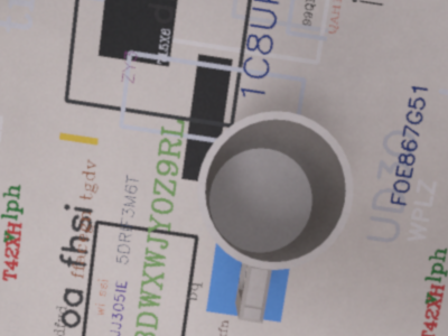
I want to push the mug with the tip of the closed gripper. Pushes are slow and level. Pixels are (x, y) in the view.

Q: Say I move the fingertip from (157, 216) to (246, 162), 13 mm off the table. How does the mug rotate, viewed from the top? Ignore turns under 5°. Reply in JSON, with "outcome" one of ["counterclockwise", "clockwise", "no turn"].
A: {"outcome": "clockwise"}
